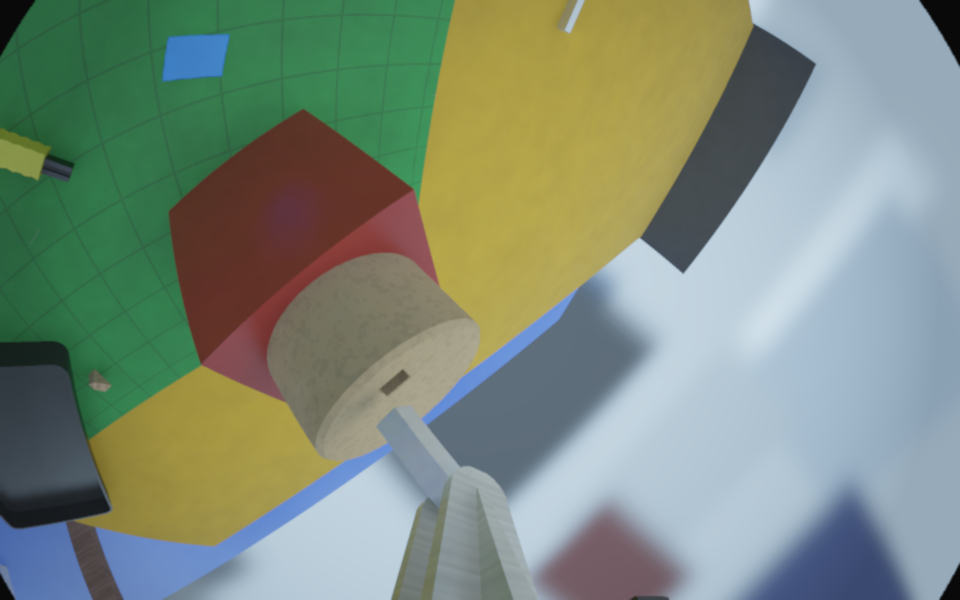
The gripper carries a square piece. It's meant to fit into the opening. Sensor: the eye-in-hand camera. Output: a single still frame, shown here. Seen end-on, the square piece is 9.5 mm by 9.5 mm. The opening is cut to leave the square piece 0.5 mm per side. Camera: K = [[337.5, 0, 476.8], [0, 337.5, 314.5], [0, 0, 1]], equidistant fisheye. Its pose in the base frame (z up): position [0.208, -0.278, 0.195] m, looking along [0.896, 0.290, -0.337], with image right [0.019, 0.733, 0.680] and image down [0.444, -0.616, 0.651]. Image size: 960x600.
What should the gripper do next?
Tilt the square piece's rear end 3° to the right, pivoting on its tip. Turn it 22° clockwise, as seen from its rear end. Move the square piece 6.9 mm to the right and 3.1 mm away from the viewer. Then slide it straight in.

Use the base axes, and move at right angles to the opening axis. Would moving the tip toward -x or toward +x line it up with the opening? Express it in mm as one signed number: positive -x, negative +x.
-3.5

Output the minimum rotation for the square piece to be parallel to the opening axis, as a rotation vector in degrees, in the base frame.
[-3, 0, 0]

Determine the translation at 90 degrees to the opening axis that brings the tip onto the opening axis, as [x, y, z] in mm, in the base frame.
[3.5, 6.8, 0.0]

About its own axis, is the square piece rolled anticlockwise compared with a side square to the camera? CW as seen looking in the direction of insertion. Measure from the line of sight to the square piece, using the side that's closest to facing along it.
Yes

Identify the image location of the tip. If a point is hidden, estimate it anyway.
[393, 415]

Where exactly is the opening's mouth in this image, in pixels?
[395, 383]

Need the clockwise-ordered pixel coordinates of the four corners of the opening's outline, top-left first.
[378, 390], [403, 369], [410, 377], [387, 397]

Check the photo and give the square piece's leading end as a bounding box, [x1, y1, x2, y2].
[375, 404, 410, 425]

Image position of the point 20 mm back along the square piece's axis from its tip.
[432, 466]

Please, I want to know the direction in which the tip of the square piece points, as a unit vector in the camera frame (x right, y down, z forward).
[-0.64, -0.68, 0.35]

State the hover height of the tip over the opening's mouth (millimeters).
9.0 mm

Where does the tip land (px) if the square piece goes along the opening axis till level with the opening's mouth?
[376, 394]
